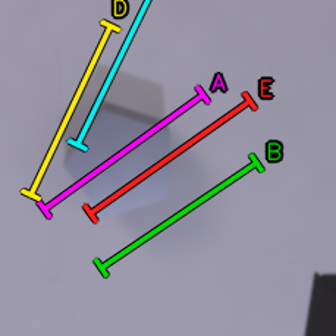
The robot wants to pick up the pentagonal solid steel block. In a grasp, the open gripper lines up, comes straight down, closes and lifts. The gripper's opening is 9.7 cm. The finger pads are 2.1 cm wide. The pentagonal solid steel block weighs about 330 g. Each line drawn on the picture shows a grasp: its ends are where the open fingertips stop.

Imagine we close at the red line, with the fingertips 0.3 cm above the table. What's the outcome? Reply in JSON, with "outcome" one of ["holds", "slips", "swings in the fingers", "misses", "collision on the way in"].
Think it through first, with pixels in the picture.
Open fingertips: (90, 213) and (249, 101)
Way in: clear.
The fingers overlap it by 2.1 cm from their tips.
Width at the pads: 4.0 cm
Once gripped, the pads press on it about 20° from head-on.
Weight: about 330 g
Center of mass: (120, 159), 1.6 cm horizontally from the middle of where it's gripped
The pads can hold that.
Answer: {"outcome": "holds"}
